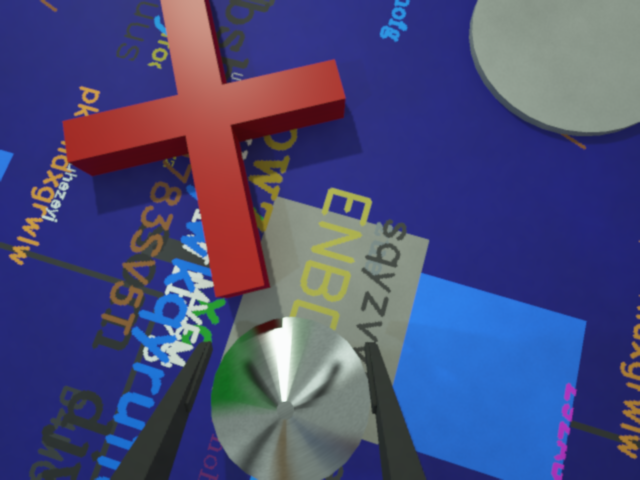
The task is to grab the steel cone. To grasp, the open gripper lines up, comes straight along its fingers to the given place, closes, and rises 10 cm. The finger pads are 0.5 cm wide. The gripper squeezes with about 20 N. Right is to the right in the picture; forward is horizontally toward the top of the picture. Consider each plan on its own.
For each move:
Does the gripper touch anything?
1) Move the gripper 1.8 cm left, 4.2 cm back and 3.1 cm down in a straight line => Yes
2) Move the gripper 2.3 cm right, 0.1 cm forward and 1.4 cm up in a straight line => No
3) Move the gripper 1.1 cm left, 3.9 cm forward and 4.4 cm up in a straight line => No
